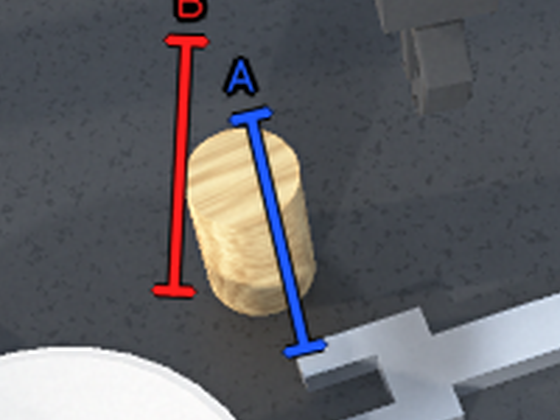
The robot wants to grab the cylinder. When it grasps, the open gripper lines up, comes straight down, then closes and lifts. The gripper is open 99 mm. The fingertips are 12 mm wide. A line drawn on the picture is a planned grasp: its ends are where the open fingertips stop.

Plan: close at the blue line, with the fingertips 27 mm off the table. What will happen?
It's held firmly, and lifts cleanly.
